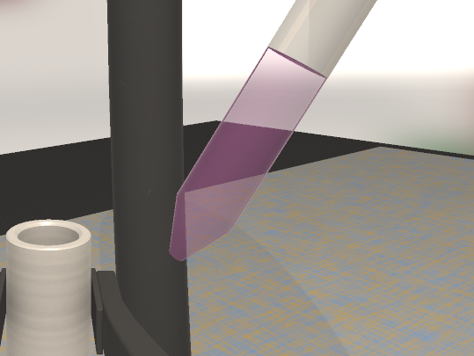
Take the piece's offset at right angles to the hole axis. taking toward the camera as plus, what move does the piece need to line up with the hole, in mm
-25.9 mm
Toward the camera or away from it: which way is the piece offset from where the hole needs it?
Toward
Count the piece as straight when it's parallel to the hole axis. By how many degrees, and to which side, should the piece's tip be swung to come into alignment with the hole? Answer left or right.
30 degrees, right
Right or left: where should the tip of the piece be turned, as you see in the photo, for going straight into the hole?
right
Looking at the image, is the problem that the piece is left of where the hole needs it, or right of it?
It's right of it.
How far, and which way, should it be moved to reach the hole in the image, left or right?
29.7 mm left
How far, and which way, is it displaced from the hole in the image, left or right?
29.7 mm right
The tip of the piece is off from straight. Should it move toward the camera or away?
toward
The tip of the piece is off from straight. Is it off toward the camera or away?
away
